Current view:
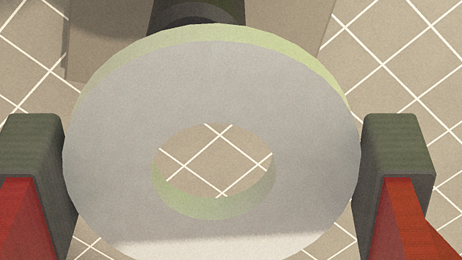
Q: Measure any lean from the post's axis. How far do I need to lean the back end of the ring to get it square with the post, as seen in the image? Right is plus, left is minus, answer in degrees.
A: -2°
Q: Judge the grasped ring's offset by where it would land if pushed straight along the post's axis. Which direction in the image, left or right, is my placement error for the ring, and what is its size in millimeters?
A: Right, 4.4 mm
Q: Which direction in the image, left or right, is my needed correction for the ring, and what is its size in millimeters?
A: Left, 4.4 mm
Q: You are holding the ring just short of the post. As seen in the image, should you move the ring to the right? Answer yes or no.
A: No
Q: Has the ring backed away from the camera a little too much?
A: Yes
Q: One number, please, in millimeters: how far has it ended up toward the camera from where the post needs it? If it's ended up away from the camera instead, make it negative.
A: -11.7 mm
